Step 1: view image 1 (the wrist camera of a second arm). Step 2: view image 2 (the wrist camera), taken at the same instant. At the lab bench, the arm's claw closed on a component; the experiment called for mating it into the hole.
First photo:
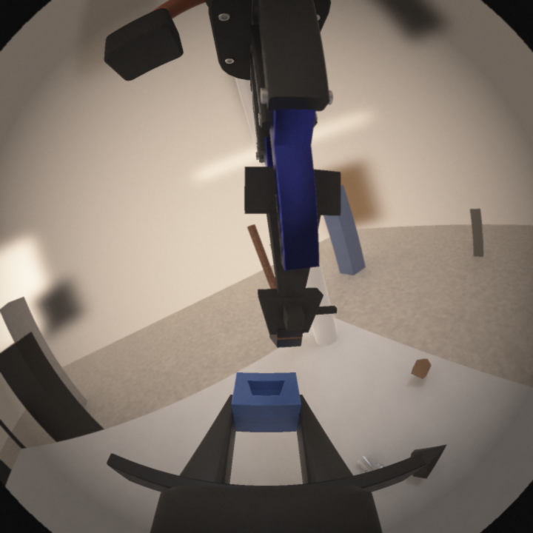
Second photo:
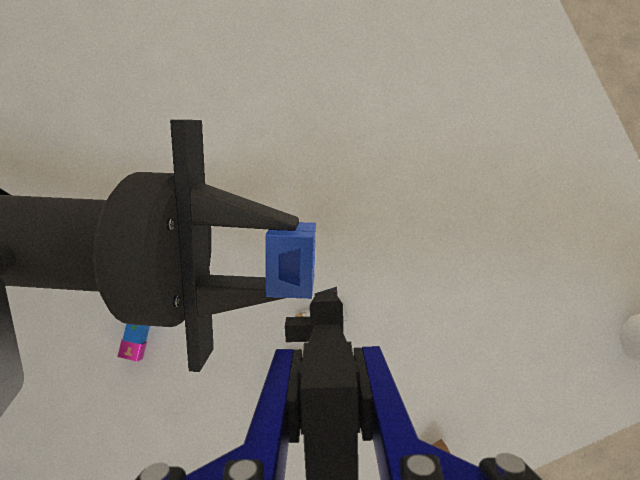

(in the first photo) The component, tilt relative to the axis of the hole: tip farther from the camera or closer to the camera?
closer
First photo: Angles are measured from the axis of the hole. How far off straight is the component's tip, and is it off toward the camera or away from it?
2°, toward the camera
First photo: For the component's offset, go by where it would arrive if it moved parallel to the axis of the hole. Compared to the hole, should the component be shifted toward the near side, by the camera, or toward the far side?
Toward the near side, 16.7 mm.
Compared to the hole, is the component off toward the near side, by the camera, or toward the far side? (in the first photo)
Toward the far side, 16.7 mm.
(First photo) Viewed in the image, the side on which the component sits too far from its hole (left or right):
Right
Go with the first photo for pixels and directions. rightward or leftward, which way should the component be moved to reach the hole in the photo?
leftward
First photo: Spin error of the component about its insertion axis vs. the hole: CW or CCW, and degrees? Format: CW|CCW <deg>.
CCW 4
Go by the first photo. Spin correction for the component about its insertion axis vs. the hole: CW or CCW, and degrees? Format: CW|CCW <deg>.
CW 4
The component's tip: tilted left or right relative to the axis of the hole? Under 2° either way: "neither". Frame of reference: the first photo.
neither
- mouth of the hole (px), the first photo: (266, 387)
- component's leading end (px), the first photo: (287, 342)
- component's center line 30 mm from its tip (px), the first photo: (290, 279)
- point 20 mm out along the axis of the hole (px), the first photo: (266, 352)
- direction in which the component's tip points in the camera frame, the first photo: [0.00, 0.97, 0.23]
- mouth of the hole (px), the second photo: (289, 267)
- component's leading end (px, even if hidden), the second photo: (326, 305)
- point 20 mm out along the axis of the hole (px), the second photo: (283, 287)
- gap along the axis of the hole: 13.3 mm
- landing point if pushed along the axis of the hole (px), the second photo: (326, 291)
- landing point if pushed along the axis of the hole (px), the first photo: (286, 363)
